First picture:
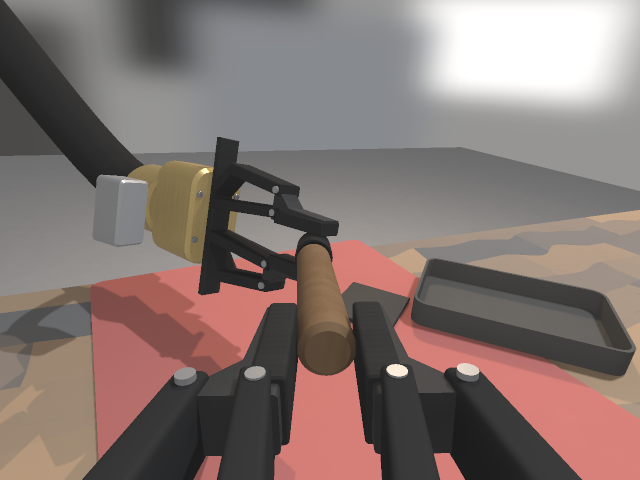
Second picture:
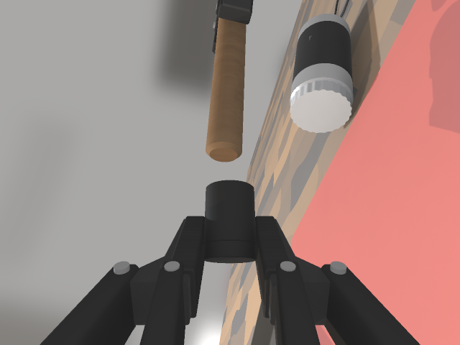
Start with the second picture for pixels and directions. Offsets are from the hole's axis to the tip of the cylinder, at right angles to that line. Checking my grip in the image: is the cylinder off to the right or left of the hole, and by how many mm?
Left, 3.0 mm
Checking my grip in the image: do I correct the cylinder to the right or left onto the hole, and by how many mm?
Right, 3.0 mm
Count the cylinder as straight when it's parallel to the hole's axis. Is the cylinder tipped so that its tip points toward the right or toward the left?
Its tip points toward the left.
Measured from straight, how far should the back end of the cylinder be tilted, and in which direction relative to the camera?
3°, toward the camera
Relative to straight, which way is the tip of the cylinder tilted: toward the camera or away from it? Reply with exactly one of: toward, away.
toward
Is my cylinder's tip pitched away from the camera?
No.
